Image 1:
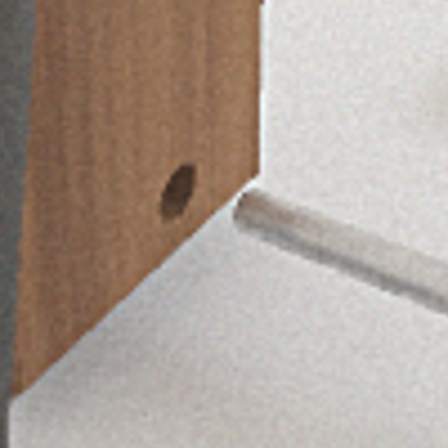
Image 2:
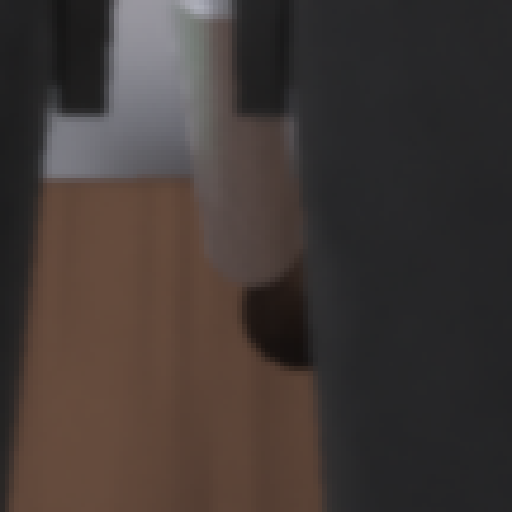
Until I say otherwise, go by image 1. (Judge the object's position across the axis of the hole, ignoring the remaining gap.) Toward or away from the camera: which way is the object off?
Away from the camera
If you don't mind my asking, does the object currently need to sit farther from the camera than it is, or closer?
closer
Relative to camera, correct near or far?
Near
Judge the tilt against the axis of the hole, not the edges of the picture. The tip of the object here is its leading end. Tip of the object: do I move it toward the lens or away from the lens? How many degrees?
Away from the lens, 2°
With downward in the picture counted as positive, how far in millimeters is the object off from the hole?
-1.9 mm
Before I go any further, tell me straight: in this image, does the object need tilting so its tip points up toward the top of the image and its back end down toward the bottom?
Yes
